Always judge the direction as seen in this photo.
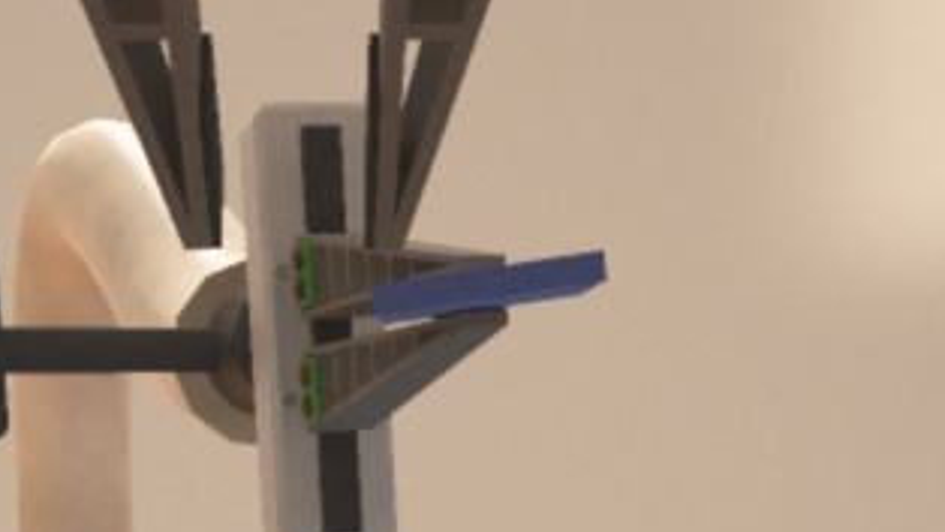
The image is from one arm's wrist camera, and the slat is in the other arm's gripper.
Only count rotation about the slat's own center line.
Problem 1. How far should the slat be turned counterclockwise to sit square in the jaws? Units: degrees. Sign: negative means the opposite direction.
-5
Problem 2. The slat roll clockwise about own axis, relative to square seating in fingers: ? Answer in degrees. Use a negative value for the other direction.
-5
